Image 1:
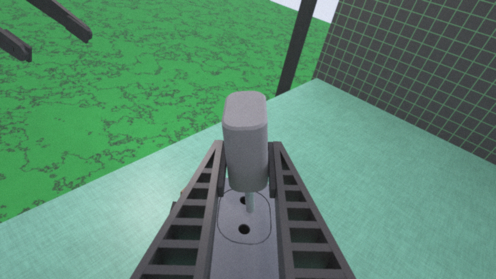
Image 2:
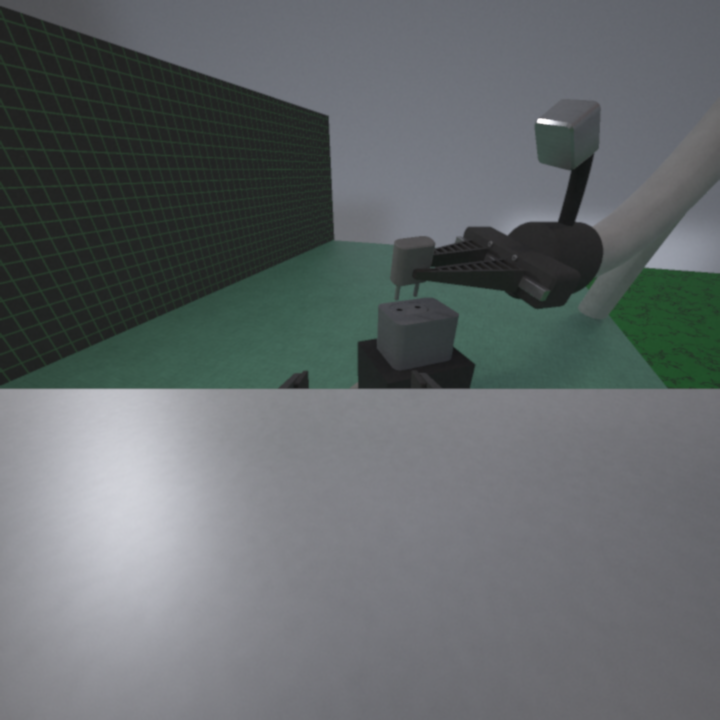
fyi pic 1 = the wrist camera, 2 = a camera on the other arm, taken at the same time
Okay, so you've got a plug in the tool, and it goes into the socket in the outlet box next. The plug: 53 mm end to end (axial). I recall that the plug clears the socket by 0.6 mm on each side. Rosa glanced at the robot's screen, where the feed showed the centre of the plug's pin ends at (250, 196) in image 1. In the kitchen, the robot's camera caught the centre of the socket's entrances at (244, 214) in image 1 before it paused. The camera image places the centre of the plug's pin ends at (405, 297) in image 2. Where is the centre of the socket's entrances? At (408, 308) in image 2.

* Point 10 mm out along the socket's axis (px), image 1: (248, 202)
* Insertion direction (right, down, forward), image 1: [-0.18, 0.78, 0.60]
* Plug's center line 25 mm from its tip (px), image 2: (409, 273)
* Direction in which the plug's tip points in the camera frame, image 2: [-0.03, 0.70, 0.72]
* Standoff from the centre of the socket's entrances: 11 mm
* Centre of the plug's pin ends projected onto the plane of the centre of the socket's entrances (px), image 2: (404, 308)
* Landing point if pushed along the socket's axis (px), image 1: (247, 209)

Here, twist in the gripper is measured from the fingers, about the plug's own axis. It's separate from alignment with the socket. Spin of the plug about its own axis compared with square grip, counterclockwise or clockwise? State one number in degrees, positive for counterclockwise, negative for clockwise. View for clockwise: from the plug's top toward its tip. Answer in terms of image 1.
0

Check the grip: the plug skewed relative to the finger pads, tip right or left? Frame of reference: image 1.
Right

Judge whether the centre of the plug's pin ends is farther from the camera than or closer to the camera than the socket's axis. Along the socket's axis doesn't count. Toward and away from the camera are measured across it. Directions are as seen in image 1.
Farther

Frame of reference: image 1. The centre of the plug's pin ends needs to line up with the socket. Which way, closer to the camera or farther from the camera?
Closer

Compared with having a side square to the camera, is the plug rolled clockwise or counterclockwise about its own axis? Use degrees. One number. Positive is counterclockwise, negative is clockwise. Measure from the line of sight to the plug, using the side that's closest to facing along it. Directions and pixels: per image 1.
-3

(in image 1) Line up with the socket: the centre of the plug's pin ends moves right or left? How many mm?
1 mm left

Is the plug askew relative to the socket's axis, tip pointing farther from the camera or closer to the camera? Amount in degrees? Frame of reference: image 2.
13° farther

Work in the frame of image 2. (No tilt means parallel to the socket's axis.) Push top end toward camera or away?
away
